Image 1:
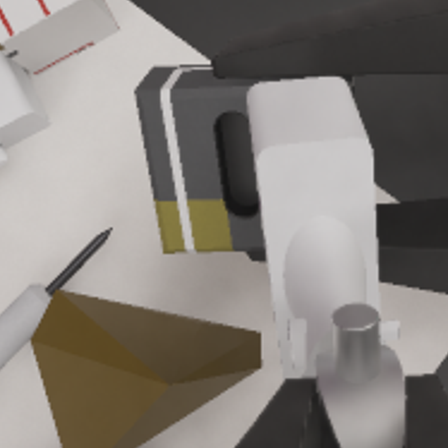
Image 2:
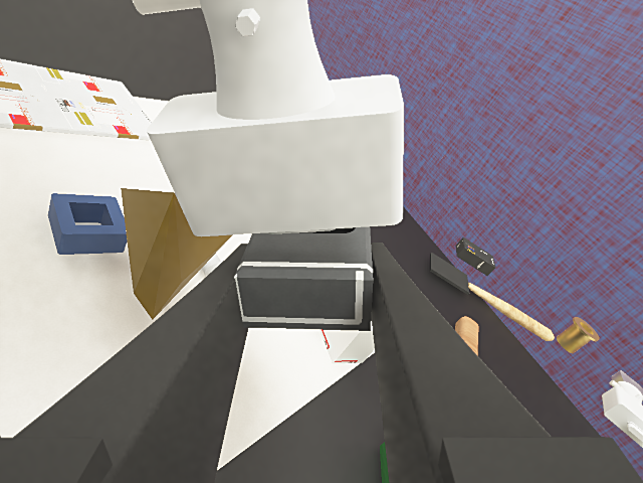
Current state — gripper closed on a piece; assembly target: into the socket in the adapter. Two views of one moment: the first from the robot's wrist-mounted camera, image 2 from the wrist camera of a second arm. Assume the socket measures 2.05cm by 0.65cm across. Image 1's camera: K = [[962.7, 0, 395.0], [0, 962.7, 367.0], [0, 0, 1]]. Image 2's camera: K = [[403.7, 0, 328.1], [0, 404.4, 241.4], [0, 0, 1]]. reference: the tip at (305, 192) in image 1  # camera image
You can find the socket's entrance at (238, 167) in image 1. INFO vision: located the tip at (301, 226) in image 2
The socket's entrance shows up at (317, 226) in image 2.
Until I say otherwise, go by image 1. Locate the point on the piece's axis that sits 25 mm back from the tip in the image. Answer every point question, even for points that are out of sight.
(321, 262)
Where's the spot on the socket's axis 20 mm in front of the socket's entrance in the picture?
(221, 209)
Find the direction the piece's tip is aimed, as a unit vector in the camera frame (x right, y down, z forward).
[-0.18, -0.59, 0.78]
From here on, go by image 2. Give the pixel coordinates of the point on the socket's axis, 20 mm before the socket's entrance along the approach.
(314, 156)
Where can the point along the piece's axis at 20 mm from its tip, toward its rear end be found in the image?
(285, 152)
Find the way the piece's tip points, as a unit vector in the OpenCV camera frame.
[0.12, 0.73, 0.67]
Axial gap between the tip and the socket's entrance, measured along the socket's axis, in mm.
7.4 mm
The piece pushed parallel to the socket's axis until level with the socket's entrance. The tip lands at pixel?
(303, 252)
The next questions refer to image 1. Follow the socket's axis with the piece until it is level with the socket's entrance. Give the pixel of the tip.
(308, 177)
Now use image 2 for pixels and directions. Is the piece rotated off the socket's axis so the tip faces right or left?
right
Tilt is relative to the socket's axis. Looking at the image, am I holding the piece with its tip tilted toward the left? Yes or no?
No
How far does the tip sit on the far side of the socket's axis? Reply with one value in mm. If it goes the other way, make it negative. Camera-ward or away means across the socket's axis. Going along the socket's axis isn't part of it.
-12.5
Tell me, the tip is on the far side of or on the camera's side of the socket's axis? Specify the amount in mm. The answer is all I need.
12.5 mm to the camera's side
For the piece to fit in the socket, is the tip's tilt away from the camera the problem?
Yes
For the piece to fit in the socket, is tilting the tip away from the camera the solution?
No
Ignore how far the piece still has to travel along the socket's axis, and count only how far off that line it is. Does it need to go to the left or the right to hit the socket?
right
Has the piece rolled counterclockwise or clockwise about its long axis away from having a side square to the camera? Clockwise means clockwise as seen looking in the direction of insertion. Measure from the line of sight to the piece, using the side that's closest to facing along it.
clockwise
